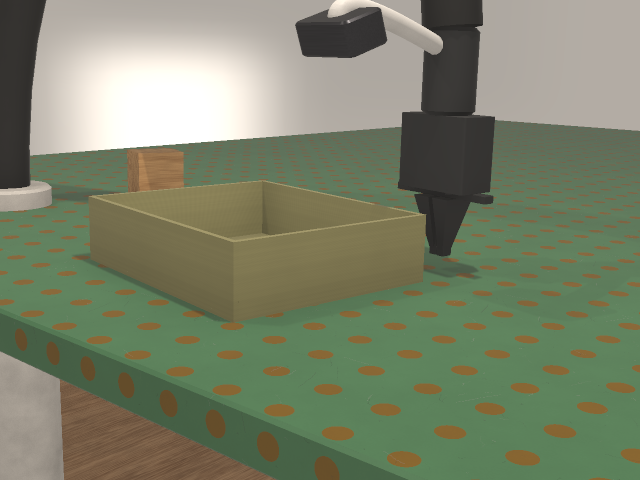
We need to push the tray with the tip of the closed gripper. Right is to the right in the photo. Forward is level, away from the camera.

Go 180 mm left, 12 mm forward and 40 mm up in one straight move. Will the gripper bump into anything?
Yes.
